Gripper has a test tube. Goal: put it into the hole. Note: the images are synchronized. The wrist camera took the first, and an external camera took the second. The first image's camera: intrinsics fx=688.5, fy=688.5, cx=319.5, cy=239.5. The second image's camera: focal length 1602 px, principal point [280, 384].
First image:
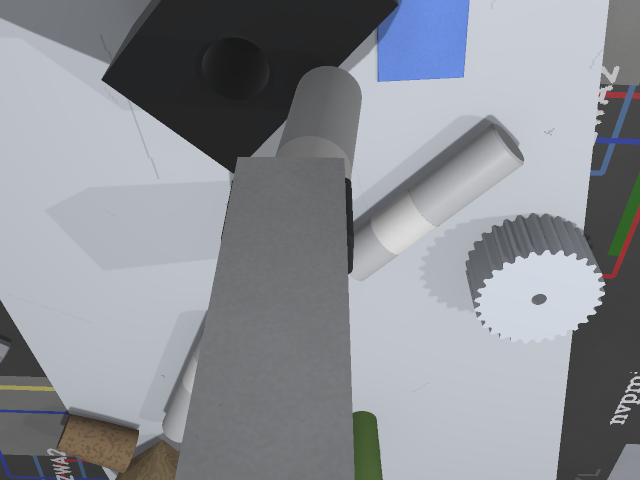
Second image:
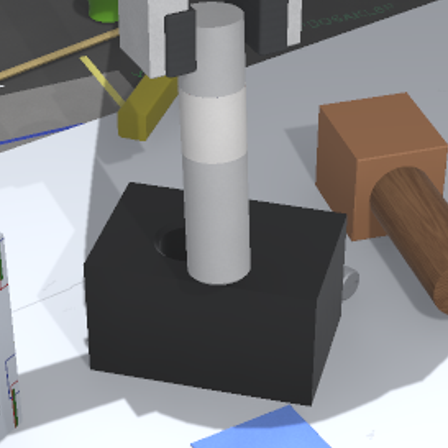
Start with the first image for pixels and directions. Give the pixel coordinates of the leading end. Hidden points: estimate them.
[329, 95]
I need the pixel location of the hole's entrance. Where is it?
[235, 72]
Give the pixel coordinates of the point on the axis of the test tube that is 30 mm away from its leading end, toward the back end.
[317, 149]
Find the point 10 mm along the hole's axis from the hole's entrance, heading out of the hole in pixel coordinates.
[231, 87]
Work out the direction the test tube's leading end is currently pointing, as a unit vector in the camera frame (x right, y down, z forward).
[0.11, -0.61, 0.78]
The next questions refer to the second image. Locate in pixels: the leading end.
[219, 270]
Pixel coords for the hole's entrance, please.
[189, 240]
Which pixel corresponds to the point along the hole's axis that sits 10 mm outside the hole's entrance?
[189, 213]
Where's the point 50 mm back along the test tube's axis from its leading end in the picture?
[213, 117]
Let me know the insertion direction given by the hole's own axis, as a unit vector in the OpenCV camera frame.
[-0.03, 0.77, 0.64]
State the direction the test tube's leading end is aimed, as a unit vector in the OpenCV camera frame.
[0.01, 0.83, 0.56]
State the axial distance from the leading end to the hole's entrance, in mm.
7.0 mm
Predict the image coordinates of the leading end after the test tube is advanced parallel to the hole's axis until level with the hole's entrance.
[219, 289]
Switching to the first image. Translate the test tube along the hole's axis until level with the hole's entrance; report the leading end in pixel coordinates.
[329, 84]
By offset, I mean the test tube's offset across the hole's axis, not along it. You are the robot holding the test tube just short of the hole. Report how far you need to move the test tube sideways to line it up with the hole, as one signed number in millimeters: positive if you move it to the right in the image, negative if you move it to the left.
-27.6 mm
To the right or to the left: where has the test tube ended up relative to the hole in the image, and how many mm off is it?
To the right, 27.6 mm
